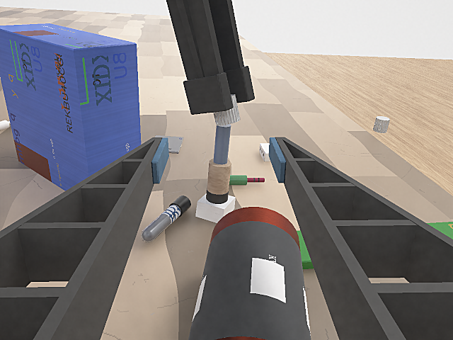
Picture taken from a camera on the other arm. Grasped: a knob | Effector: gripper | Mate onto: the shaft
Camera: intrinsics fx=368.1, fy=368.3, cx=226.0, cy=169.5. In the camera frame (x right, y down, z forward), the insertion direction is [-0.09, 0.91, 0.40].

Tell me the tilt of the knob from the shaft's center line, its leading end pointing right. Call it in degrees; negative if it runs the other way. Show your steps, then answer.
Leading end at [228, 122]
10 mm back along its center line: [224, 105]
If it were straight, that would be at [230, 105]
The difference has a component of 5.5 px left
At about 1.77 px/mm, that's 5.5 / 1.77 = 3.1 mm
Its back end leans asin(3.1 / 10) = 18° that way, so its leading end points right
Answer: +18
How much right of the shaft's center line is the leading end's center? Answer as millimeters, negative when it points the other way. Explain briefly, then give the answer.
Leading end at [228, 122], shaft at [223, 124]
Gap along the axis ≈ 3.8 mm
Pushed straight on, it lands at [227, 128]
Its miss has a component of 4.3 px right
Scale that way ≈ 1.7 px/mm
Offset = 4.3 / 1.7 = 2.5 mm
Answer: +2.5
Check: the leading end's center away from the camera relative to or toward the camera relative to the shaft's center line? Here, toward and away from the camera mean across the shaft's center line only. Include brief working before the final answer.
Leading end at [228, 122], shaft at [223, 124]
Gap along the axis ≈ 3.8 mm
Pushed straight on, it lands at [227, 128]
Its miss has a component of 3.5 px toward the camera
Scale that way ≈ 0.5 px/mm
Offset = 3.5 / 0.5 = 7.0 mm
Answer: toward
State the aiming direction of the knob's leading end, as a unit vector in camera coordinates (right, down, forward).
[0.22, 0.93, 0.29]
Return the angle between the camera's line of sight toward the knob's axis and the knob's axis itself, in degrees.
80°
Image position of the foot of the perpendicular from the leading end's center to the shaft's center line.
[224, 118]
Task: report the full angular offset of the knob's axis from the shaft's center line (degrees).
19°
